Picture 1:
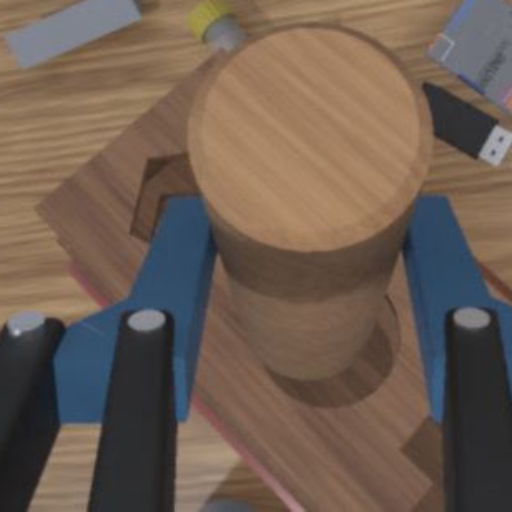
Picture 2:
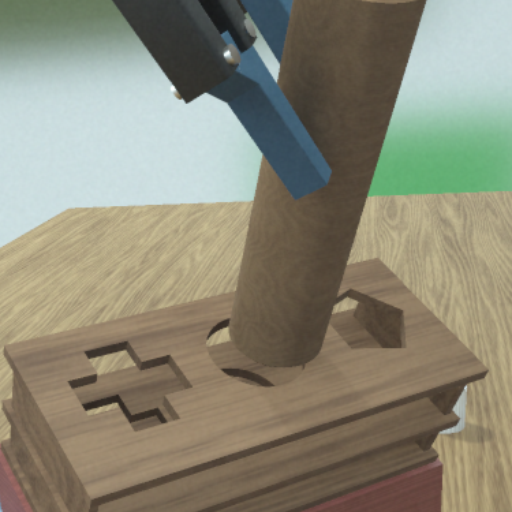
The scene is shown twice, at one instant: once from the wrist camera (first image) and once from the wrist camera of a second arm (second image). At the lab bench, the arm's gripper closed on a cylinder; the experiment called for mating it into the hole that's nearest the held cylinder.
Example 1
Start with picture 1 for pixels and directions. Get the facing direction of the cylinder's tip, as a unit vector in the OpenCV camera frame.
[-0.02, 0.43, 0.90]
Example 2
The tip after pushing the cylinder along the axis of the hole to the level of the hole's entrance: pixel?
(308, 315)
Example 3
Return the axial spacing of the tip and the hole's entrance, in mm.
2.9
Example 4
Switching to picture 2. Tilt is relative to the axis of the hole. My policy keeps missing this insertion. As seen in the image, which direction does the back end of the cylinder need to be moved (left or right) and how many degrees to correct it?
Right, 3 degrees
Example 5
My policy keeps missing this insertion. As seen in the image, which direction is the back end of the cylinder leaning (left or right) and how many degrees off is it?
Left, 3 degrees
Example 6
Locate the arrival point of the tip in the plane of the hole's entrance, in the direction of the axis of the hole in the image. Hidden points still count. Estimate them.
(272, 345)
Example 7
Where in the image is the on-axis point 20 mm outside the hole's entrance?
(271, 303)
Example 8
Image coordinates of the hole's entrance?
(256, 350)
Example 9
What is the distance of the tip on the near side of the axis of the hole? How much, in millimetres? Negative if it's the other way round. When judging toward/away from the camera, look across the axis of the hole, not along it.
-4.7
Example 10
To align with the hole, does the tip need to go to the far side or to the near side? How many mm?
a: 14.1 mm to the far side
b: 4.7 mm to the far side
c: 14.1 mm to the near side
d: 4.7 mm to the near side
d
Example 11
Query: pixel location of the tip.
(274, 339)
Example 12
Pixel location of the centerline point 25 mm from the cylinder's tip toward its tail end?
(289, 278)
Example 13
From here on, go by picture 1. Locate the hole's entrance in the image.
(328, 333)
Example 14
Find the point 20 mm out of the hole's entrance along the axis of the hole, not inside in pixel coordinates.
(330, 311)
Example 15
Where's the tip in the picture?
(308, 311)
